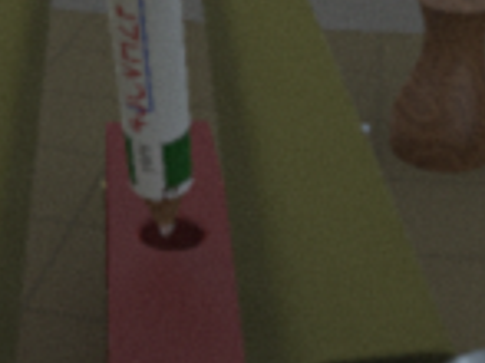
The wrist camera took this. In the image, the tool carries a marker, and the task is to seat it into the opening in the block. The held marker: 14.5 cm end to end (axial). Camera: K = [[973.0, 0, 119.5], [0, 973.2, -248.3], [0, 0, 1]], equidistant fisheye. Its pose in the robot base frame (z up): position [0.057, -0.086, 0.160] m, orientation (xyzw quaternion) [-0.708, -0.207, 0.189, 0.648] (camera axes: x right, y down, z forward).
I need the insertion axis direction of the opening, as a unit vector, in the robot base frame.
[0.00, 0.00, -1.00]

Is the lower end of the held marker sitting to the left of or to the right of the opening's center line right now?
Left

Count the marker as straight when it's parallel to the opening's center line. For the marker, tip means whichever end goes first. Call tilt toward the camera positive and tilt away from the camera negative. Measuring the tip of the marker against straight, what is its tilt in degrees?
-14°

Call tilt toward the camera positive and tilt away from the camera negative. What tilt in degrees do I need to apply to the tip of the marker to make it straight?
+14°

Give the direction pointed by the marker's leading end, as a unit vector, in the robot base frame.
[-0.05, 0.25, -0.97]

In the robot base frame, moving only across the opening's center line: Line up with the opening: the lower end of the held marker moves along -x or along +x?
-x

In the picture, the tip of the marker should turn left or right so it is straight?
left

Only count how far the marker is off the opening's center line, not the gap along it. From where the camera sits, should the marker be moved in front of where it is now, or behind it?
behind

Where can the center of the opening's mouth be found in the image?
(172, 231)

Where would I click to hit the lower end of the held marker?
(166, 233)

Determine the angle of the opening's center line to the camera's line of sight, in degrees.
57 degrees

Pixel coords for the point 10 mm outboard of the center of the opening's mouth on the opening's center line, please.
(173, 192)

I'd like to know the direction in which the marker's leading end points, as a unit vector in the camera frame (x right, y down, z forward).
[0.09, 0.94, 0.32]

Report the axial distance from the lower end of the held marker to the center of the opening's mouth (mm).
2.8 mm

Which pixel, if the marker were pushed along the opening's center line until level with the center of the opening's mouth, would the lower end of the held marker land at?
(166, 244)

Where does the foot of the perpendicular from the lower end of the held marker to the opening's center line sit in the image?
(172, 220)

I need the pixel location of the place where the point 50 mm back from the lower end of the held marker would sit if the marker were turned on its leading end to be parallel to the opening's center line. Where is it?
(171, 13)
